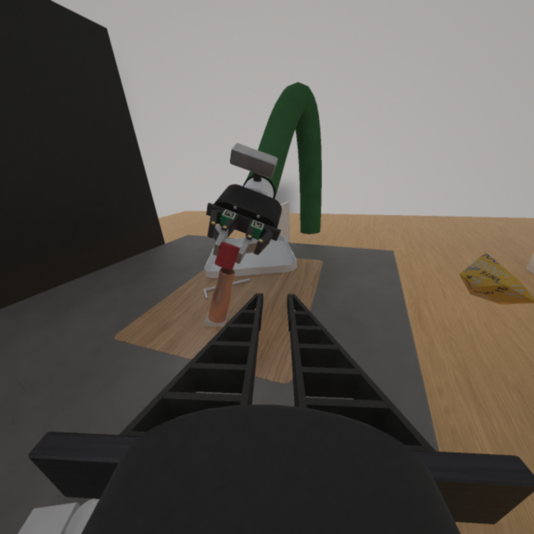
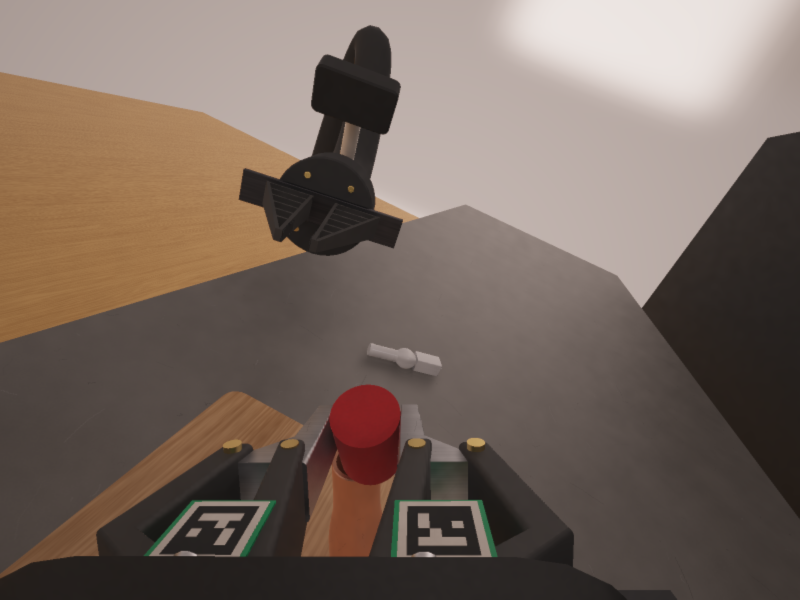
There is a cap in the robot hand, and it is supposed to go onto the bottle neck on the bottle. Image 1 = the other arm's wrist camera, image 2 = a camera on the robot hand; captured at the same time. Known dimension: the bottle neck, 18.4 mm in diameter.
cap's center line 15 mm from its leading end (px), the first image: (227, 254)
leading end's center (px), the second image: (372, 453)
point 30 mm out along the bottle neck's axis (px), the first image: (232, 248)
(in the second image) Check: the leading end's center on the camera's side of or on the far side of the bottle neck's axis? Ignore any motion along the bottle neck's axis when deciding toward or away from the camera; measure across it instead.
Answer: camera's side
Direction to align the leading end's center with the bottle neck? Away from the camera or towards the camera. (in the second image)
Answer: away
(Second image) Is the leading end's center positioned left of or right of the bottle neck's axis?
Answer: right
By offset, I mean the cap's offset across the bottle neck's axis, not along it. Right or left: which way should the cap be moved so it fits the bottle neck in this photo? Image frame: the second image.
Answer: left
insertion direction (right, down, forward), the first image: [-0.27, 0.87, 0.42]
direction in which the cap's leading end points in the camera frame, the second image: [0.04, 0.74, 0.67]
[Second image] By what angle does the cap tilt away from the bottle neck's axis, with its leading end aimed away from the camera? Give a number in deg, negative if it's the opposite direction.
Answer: +17
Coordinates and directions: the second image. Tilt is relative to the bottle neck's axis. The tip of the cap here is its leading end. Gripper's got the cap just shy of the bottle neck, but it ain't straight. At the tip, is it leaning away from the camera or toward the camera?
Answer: Away
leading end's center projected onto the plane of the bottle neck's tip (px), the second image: (372, 462)
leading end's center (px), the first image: (223, 266)
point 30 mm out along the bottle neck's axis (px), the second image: (356, 395)
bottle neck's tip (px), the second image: (356, 460)
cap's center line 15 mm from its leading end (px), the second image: (368, 433)
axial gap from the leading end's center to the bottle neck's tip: 4.3 mm
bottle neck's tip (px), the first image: (227, 270)
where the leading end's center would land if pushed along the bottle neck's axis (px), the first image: (222, 269)
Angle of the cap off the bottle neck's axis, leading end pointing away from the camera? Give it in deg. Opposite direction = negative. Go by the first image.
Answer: -17
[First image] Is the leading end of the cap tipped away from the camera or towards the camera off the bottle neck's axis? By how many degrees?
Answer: 17° towards
